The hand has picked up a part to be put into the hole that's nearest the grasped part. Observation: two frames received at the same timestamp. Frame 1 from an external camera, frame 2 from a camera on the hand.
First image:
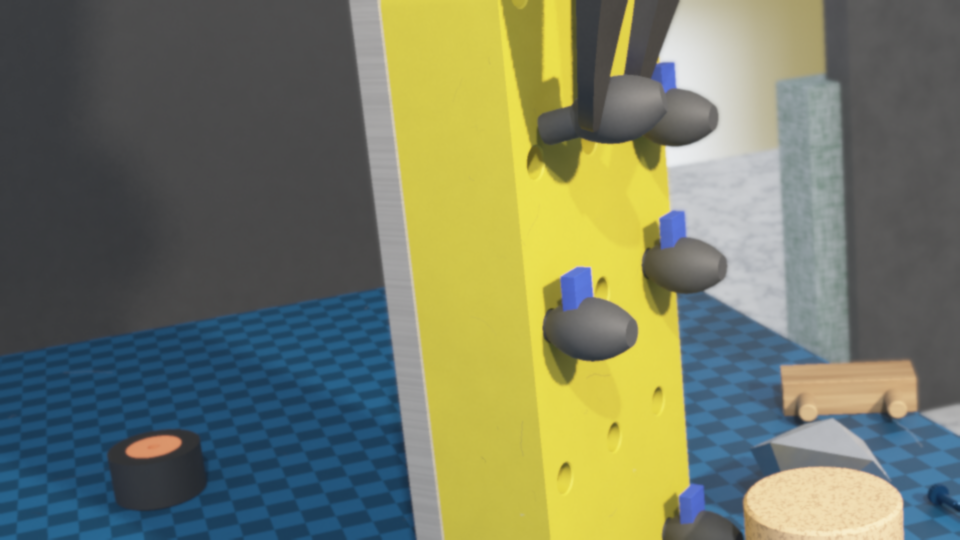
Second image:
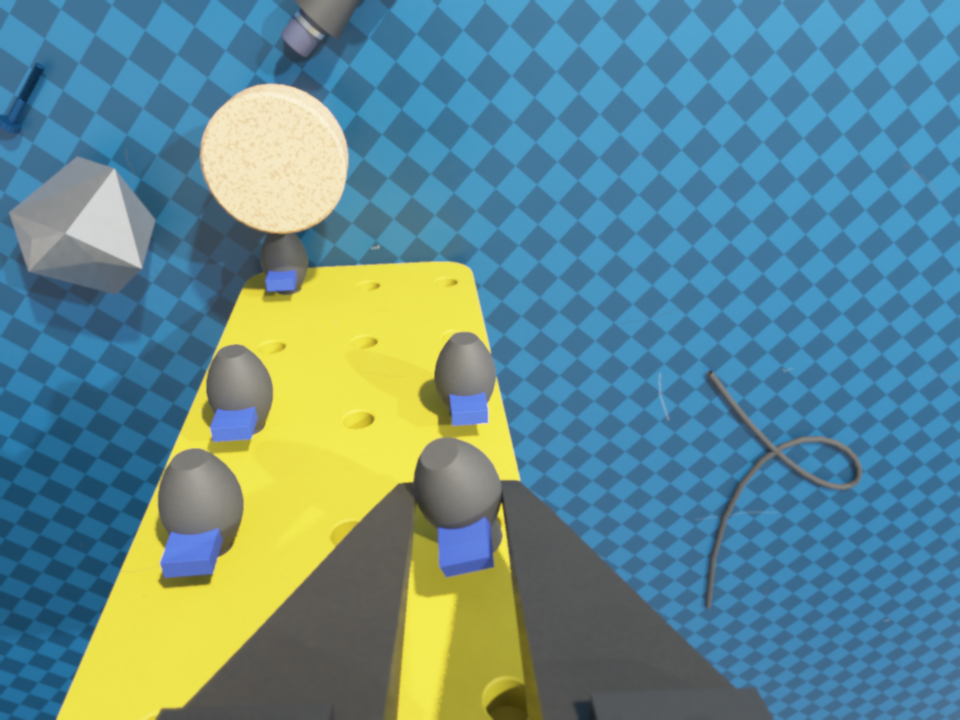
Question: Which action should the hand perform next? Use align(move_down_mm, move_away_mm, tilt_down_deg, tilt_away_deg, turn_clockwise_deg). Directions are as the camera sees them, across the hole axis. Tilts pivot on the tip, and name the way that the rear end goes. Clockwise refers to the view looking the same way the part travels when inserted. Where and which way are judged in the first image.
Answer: align(8.1, 1.6, 15, -14, 0)
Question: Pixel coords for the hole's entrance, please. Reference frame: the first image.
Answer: (535, 163)
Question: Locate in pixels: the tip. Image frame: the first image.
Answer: (542, 130)
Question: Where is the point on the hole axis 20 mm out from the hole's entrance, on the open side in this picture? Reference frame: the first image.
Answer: (607, 164)
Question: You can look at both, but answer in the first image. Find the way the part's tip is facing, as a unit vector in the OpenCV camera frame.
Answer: [-0.92, 0.23, 0.32]
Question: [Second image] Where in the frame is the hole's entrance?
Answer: (482, 522)
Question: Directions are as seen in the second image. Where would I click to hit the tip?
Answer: (485, 540)
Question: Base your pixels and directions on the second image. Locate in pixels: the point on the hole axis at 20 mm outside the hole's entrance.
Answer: (481, 450)
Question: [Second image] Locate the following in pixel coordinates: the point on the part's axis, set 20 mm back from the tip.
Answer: (457, 487)
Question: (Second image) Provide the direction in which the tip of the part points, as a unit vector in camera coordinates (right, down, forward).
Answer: [0.27, 0.68, 0.68]
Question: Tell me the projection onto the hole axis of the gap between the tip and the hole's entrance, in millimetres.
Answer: 3
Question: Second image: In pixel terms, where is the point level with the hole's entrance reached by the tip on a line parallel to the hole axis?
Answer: (485, 550)
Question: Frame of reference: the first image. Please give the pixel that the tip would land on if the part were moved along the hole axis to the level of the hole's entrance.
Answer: (533, 130)
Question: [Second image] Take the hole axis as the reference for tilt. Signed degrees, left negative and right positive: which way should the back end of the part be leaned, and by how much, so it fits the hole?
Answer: +15°
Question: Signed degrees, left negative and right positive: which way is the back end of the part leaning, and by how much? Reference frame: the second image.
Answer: -15°
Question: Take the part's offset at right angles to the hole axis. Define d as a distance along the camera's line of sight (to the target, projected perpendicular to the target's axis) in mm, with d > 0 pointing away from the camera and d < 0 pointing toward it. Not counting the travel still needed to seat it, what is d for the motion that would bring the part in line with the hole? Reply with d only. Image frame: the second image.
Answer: 8
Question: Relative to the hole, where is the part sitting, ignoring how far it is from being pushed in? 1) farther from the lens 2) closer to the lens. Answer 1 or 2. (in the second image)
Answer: 2
